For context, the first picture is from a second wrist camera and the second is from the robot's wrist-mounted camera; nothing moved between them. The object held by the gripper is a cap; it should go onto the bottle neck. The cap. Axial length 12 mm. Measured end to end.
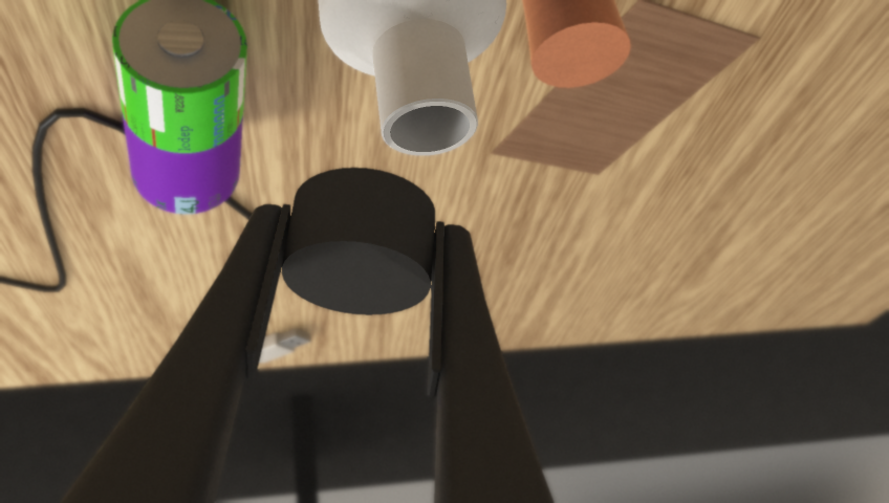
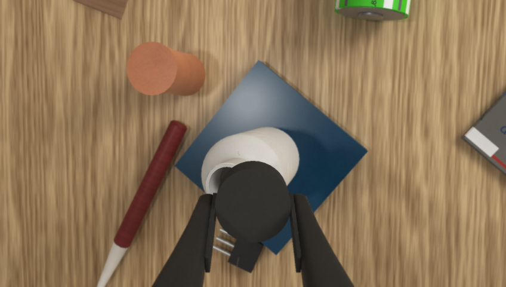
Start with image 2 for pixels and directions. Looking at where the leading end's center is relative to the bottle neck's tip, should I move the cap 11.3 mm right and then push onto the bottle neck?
Not yet. That move goes the wrong way. Swing the cap's tail end 11 degrees left and 4 degrees up in the image, pivoting on its leading end. Move the cap 11.3 mm left. Then slide it straight on.
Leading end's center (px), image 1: (365, 208)
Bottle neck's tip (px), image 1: (430, 129)
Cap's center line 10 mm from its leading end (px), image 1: (358, 267)
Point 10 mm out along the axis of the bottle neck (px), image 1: (437, 184)
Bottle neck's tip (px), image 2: (227, 185)
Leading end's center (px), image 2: (252, 195)
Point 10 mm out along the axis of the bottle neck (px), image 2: (219, 191)
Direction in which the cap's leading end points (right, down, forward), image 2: [0.00, -0.14, 0.99]
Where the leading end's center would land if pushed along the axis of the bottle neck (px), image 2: (260, 187)
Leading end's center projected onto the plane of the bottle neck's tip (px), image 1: (357, 131)
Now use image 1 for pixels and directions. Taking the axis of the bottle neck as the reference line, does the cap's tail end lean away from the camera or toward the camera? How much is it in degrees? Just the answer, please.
Toward, 5 degrees
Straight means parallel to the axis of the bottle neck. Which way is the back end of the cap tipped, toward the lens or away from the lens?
Toward the lens
